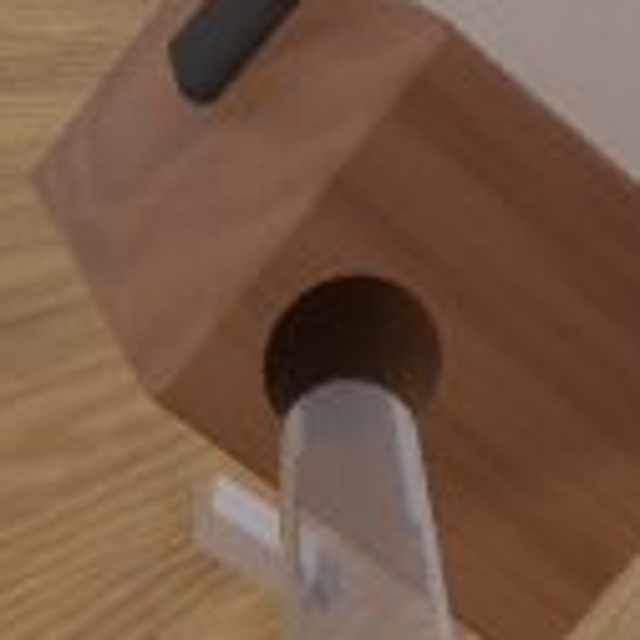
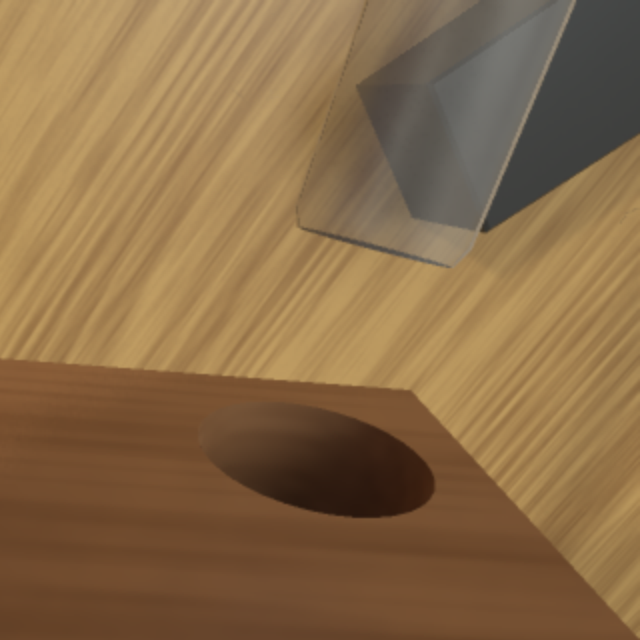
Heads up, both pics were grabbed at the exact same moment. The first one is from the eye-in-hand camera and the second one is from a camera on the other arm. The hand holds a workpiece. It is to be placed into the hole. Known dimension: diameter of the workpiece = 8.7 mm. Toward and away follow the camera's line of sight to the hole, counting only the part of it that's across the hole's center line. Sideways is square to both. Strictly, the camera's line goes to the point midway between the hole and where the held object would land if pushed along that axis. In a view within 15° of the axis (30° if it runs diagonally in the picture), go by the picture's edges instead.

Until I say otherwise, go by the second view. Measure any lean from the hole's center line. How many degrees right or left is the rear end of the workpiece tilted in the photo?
3.8° right.

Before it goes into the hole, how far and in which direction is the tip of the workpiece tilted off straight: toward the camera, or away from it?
11.8° toward the camera

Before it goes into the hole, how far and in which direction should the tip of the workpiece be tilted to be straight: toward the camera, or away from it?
11.8° away from the camera

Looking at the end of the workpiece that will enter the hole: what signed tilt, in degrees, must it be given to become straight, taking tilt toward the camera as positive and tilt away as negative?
-11.8°

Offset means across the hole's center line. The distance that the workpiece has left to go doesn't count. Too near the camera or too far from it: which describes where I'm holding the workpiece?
Too far from it.

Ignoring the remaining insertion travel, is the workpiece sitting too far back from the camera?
Yes.
